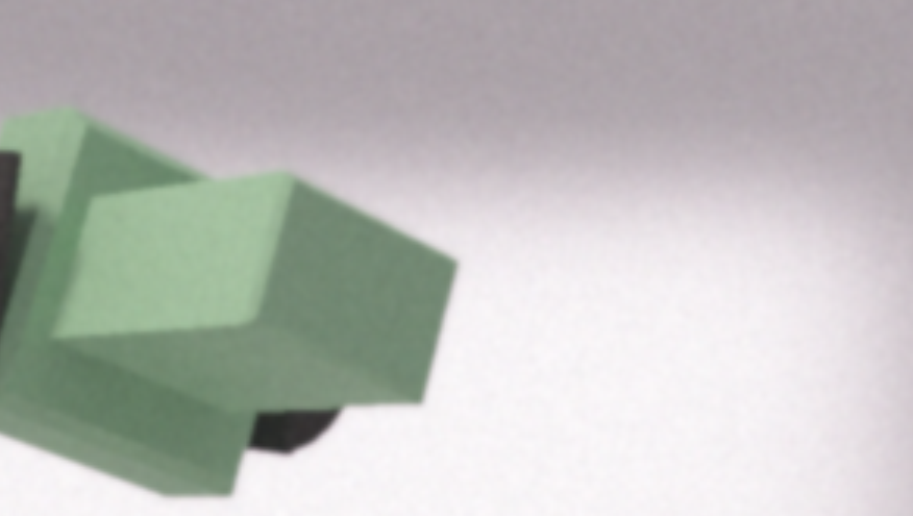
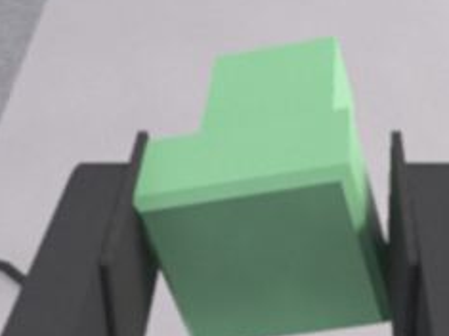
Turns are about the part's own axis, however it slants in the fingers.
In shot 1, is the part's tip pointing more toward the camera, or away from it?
Toward
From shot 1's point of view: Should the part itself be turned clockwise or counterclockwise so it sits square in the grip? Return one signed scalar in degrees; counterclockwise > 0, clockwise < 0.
13
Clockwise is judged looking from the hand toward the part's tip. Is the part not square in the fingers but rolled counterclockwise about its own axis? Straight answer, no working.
Yes
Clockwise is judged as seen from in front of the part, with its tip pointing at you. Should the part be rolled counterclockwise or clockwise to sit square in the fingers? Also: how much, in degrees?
Counterclockwise, 13°
